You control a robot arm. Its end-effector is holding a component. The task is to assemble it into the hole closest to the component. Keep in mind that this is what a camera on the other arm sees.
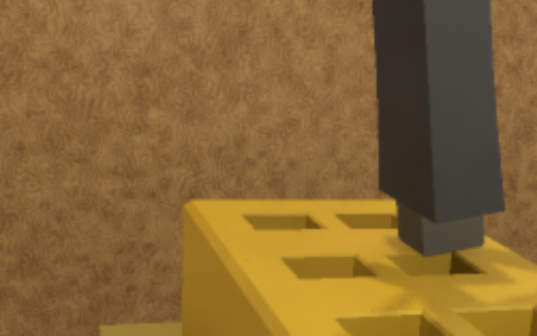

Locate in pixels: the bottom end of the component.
(440, 243)
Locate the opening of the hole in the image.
(432, 262)
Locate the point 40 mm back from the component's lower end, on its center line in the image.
(430, 36)
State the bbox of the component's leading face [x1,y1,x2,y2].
[400, 230, 482, 257]
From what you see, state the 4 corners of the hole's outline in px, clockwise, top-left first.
(383, 252), (451, 251), (483, 272), (411, 274)
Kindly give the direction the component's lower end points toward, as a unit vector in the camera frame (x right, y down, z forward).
[0.06, 0.93, 0.36]
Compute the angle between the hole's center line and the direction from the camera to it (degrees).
74°
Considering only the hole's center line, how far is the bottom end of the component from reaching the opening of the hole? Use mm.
2.2 mm
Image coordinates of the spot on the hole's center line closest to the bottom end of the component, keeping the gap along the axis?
(433, 251)
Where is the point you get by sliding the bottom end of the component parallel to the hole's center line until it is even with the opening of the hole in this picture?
(439, 253)
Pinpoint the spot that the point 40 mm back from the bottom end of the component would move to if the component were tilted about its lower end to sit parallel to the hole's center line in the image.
(461, 35)
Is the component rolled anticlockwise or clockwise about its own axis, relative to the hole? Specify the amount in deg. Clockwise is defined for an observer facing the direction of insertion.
Anticlockwise, 1°
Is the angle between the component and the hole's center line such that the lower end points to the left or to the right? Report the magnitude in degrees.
Right, 8°
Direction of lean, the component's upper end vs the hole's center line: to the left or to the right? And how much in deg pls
Left, 8°
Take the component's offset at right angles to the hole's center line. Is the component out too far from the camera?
Yes
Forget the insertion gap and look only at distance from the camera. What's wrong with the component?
Too far from the camera.
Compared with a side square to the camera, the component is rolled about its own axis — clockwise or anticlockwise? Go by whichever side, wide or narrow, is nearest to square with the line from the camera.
Anticlockwise
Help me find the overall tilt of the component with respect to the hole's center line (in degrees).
9°
